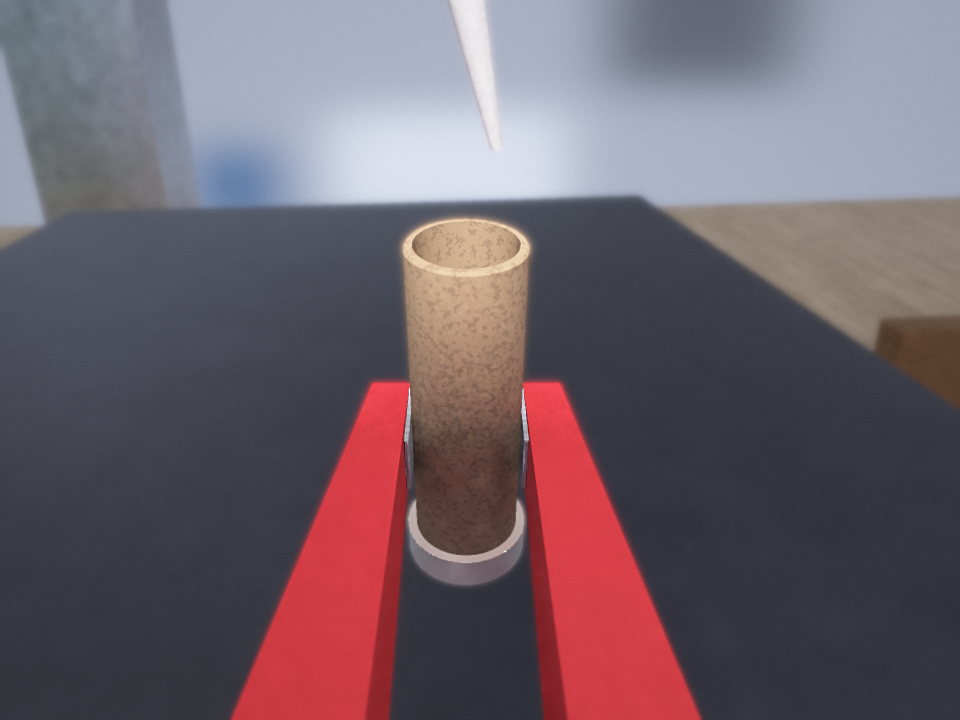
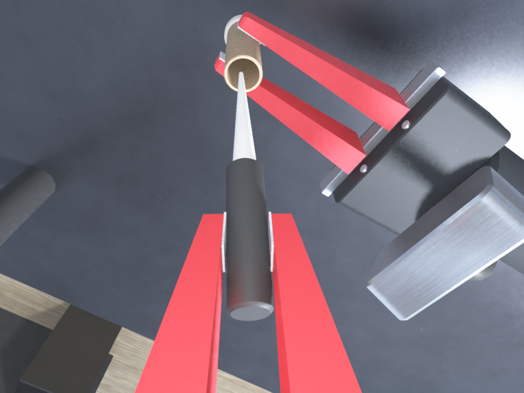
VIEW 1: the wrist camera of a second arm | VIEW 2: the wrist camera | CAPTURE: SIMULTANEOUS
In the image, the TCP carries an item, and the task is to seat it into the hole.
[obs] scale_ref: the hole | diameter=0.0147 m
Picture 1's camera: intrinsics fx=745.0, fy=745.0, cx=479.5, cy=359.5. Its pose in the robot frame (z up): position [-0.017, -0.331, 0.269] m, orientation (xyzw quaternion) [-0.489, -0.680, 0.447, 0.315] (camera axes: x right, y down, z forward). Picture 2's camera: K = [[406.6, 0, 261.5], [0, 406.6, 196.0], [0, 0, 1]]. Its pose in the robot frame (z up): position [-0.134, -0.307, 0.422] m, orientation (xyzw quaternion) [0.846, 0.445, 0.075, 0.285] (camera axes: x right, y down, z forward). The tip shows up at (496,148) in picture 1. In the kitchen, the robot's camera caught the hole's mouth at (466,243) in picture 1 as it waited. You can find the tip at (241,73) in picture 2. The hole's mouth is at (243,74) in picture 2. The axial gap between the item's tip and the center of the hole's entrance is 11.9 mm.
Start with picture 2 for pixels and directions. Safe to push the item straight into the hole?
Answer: Not yet. Swing the item's rear end 15° toward the viewer, pivoting on its tip. Move the item 5.2 mm away from the viewer. Then push it straight in.
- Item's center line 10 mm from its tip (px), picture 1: (481,73)
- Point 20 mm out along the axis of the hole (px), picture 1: (466,90)
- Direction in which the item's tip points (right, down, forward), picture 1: [0.20, 0.70, 0.68]
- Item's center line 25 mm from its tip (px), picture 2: (242,115)
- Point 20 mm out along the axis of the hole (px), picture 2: (243,93)
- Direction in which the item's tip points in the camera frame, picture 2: [-0.05, -0.81, 0.59]
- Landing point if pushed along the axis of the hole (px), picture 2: (241,63)
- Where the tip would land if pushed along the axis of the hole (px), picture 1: (494,232)
